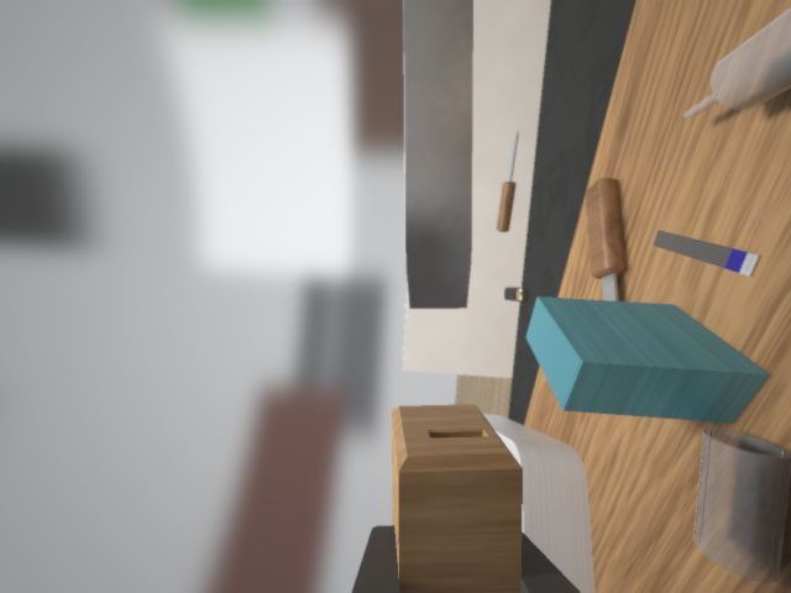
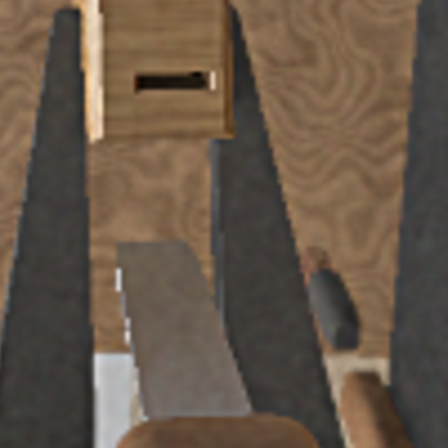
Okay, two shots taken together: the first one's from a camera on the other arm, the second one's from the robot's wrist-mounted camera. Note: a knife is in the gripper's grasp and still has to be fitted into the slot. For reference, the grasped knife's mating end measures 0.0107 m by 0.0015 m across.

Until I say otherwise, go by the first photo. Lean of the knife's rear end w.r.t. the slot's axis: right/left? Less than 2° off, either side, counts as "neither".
neither

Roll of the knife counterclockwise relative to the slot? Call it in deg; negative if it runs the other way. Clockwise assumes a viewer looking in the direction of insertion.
-1

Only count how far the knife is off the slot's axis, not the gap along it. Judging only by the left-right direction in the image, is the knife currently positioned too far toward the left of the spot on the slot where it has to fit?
Yes

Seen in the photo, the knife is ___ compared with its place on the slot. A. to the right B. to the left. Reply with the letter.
B

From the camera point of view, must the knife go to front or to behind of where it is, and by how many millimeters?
To behind, 15.7 mm

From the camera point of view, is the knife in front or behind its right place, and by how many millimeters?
In front, 15.7 mm
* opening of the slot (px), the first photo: [457, 433]
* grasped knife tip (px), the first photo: [437, 308]
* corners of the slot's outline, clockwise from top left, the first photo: [429, 431], [482, 429], [486, 435], [431, 437]
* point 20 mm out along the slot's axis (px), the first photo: [457, 341]
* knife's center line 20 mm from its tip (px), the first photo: [437, 185]
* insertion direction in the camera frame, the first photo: [0.01, 1.00, 0.06]
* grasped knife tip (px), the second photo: [151, 243]
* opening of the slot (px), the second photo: [173, 82]
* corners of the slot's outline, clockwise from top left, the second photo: [137, 75], [210, 72], [210, 88], [137, 91]
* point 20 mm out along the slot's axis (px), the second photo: [190, 116]
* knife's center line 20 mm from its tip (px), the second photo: [168, 307]
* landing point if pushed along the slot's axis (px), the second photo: [133, 174]
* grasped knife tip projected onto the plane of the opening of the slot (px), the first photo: [438, 477]
